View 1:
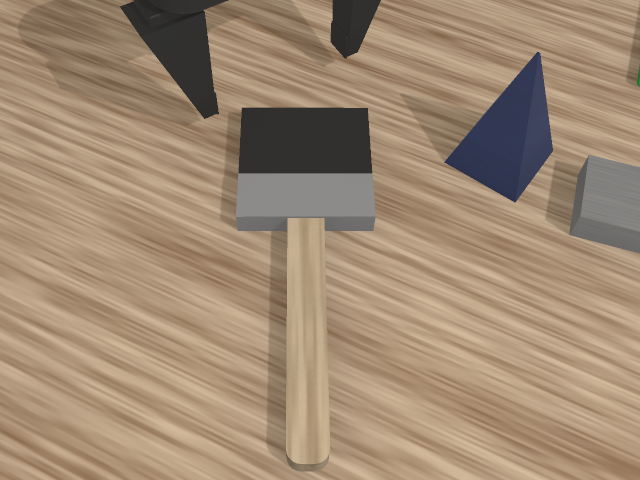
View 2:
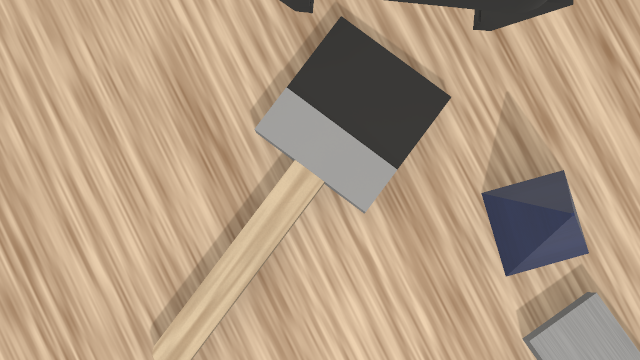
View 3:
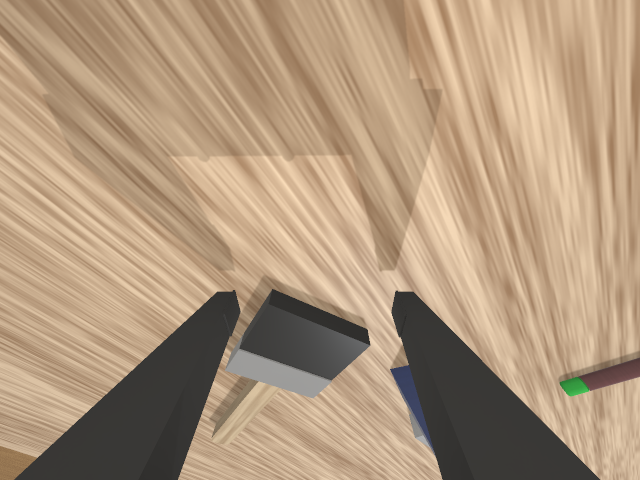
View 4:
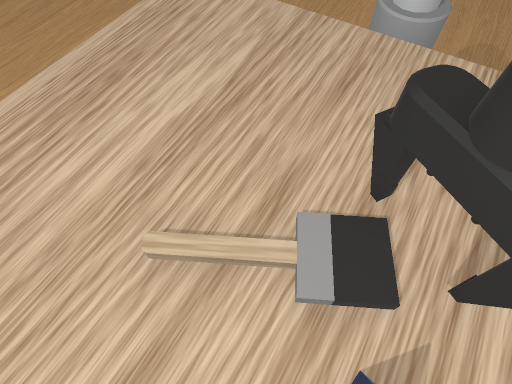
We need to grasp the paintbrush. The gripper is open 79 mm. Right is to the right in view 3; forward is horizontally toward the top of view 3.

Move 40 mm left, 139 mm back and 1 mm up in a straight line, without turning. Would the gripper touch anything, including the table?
No.
